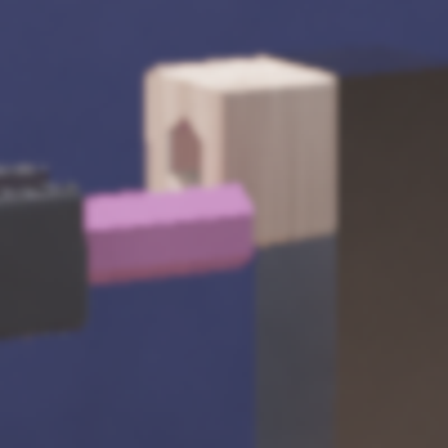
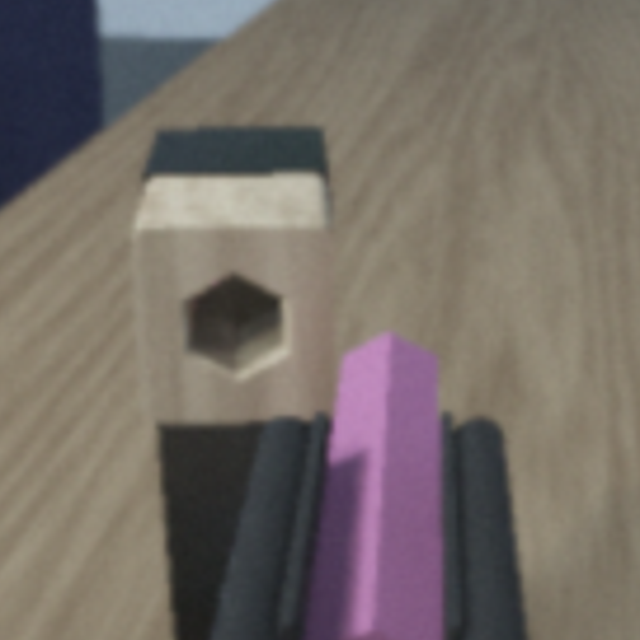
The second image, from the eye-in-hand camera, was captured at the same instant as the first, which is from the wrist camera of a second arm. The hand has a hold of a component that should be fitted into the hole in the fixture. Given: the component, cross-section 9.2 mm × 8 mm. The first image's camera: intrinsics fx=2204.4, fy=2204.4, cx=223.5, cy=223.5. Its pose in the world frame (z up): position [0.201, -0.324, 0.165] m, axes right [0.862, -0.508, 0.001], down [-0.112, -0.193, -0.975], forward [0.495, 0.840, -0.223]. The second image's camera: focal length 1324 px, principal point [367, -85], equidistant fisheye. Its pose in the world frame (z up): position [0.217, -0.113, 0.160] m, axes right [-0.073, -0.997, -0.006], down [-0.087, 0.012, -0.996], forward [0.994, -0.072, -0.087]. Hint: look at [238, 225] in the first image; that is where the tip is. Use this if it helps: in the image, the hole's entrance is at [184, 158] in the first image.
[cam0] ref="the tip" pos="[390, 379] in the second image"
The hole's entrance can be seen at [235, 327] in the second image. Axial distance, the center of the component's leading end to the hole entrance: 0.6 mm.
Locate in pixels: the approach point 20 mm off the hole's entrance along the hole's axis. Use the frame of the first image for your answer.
[25, 176]

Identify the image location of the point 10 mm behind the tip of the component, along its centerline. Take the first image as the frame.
[154, 234]

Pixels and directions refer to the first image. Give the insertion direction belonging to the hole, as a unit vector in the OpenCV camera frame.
[0.86, -0.11, 0.50]

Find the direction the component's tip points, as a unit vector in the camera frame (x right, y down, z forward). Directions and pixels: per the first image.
[0.91, -0.10, 0.40]

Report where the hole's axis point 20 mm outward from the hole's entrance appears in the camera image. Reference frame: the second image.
[229, 434]

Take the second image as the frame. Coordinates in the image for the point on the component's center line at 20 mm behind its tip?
[384, 495]

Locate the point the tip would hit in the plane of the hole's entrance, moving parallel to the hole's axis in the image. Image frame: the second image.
[389, 376]

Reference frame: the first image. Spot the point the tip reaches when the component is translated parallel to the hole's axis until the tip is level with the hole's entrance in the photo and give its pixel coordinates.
[243, 224]

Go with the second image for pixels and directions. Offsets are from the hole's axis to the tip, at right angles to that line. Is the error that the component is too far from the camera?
Yes

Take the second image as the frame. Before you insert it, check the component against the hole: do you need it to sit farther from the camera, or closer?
Closer

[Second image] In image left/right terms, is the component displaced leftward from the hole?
No

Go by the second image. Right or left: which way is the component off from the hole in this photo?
It's off to the right.

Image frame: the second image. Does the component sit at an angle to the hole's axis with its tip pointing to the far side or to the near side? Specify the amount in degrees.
0°

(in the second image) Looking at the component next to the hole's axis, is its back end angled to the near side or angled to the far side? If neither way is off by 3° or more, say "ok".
ok

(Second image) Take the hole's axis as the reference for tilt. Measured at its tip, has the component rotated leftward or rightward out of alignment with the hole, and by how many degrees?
Rightward, 6°

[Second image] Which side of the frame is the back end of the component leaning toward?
Left
